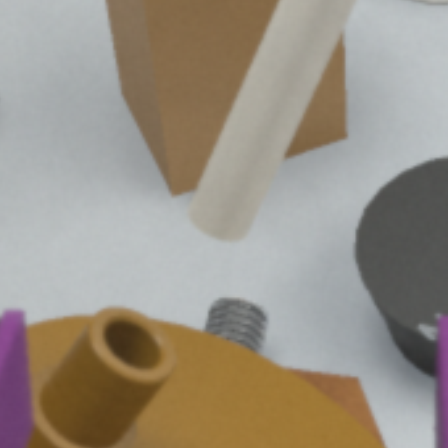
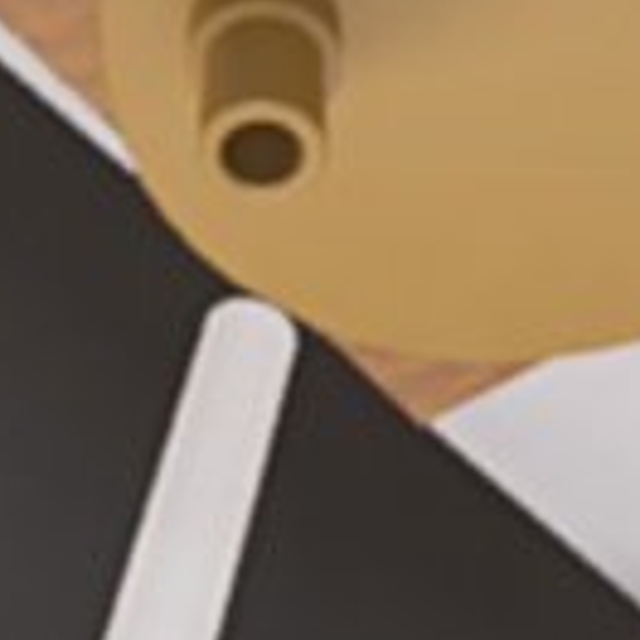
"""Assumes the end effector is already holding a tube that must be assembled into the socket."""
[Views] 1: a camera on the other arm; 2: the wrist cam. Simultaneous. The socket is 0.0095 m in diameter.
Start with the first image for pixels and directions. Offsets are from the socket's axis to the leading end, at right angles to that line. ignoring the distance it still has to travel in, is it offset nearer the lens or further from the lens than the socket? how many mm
nearer the lens, 1.5 mm

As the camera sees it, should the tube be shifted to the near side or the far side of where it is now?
the far side

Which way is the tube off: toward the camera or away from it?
Toward the camera, 1.5 mm.

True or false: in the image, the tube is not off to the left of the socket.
False

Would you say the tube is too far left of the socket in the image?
Yes

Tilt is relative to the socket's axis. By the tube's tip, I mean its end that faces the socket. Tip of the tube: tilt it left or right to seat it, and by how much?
Left by 10°

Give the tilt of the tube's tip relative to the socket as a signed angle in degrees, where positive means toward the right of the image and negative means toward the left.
+10°

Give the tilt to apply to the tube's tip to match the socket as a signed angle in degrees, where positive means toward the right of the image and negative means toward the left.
-10°
